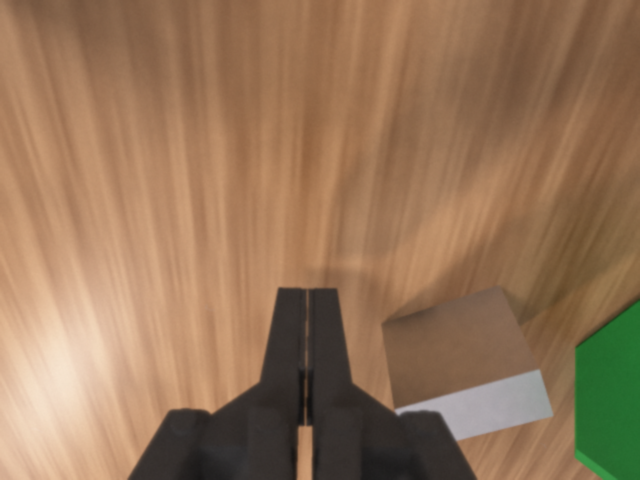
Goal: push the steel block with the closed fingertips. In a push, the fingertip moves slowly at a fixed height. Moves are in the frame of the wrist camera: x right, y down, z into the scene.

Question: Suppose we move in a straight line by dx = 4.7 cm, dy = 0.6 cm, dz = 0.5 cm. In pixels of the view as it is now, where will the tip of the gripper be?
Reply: [480, 338]

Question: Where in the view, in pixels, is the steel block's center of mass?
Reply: [460, 365]

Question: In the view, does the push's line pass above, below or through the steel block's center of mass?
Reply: Above it

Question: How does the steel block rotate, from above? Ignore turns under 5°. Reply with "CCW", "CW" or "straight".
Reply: CW
